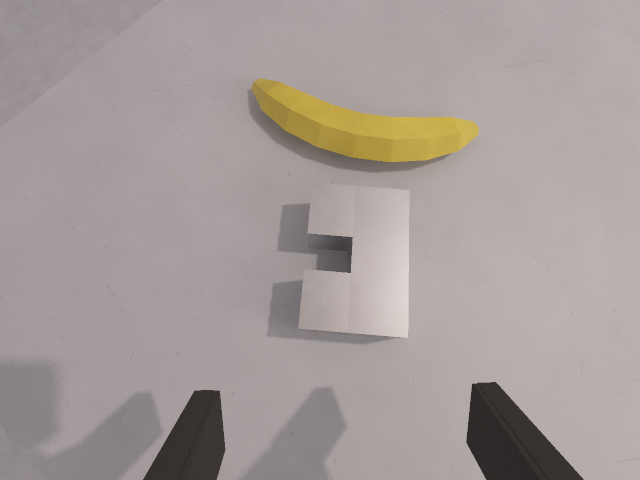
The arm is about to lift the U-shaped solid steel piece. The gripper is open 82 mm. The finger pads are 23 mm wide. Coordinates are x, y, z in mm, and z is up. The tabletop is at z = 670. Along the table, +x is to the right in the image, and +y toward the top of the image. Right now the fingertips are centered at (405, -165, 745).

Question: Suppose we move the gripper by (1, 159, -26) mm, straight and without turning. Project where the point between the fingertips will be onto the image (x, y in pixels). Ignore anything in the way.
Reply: (338, 79)

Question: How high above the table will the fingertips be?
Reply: 49 mm

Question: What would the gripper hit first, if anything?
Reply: Nothing

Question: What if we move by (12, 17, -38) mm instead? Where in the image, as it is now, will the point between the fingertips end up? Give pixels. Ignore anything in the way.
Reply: (364, 358)

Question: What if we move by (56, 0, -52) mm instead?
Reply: (453, 394)

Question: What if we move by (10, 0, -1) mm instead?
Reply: (375, 417)

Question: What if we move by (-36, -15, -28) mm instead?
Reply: (250, 443)

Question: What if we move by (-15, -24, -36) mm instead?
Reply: (305, 463)

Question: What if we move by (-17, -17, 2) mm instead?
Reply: (293, 478)

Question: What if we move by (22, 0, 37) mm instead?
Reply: (451, 447)
